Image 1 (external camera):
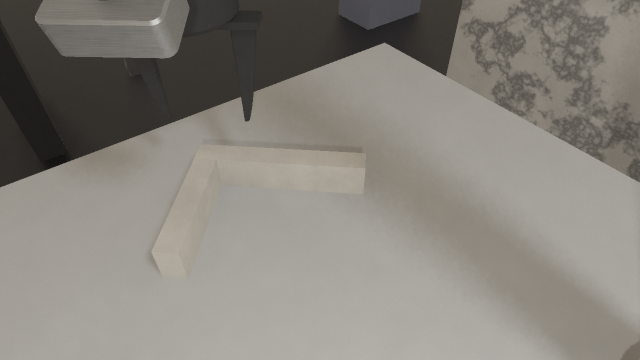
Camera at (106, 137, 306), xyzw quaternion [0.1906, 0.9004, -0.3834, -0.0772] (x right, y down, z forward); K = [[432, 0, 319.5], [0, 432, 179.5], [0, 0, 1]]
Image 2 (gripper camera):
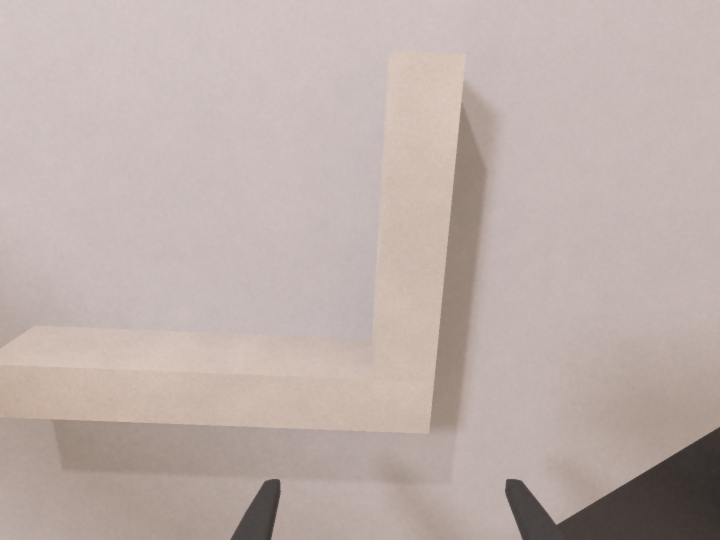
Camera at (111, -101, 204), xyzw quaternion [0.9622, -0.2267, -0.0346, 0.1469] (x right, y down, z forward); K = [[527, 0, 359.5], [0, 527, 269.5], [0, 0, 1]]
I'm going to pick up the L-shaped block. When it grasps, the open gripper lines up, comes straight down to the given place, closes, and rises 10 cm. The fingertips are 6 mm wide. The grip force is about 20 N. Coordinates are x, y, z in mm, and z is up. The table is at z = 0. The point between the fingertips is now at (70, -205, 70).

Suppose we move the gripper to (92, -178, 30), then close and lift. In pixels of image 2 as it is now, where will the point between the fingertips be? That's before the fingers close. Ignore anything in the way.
(409, 331)

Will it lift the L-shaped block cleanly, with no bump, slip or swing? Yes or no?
Yes

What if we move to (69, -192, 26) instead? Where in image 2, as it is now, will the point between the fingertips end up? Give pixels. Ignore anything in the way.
(368, 381)

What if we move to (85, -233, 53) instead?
(462, 496)

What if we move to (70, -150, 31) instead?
(318, 290)
